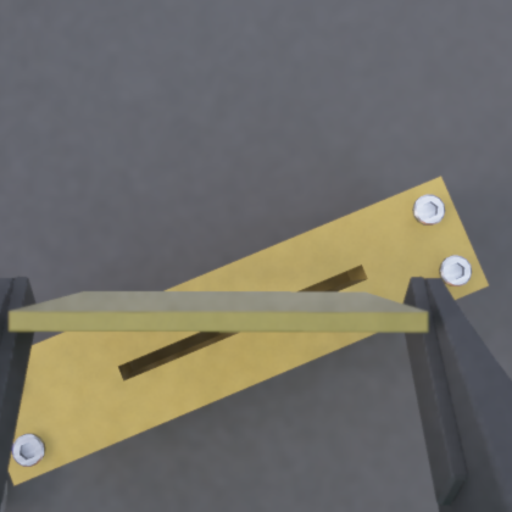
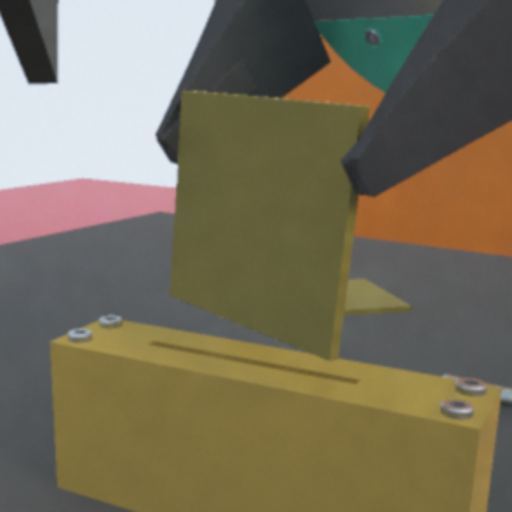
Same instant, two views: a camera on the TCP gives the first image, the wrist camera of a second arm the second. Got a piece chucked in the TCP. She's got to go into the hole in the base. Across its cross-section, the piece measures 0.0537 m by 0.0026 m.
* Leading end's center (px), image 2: (244, 324)
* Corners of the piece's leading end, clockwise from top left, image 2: (169, 296), (177, 294), (338, 359), (329, 361)
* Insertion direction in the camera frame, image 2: [0.00, 0.95, 0.30]
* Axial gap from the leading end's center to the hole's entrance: 11 mm
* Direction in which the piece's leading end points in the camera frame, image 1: [0.02, 0.03, 1.00]
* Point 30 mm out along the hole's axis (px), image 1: (251, 329)

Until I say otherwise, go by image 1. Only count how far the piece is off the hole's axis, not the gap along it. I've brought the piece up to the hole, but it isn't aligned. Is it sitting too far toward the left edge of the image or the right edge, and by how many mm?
The left edge, 4 mm

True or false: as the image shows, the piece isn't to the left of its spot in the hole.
False
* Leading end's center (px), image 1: (223, 298)
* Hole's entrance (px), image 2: (247, 361)
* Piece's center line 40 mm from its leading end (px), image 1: (219, 315)
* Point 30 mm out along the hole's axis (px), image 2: (250, 236)
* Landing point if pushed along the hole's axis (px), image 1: (222, 297)

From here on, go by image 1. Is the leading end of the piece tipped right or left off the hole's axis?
Right

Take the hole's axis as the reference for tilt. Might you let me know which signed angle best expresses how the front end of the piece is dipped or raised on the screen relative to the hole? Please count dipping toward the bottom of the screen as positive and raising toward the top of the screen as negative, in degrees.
-3°

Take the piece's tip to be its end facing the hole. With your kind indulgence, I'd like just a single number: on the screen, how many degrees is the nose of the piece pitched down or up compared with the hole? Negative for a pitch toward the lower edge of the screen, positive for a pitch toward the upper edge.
+3°

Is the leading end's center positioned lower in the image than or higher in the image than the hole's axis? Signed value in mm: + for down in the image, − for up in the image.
-5

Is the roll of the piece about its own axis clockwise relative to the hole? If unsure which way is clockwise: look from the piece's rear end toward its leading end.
Yes
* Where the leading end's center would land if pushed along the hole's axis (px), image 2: (243, 370)
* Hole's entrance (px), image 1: (243, 322)

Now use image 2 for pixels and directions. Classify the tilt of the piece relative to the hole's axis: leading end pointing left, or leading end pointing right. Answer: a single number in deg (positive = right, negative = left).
-4

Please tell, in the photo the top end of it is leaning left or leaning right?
right
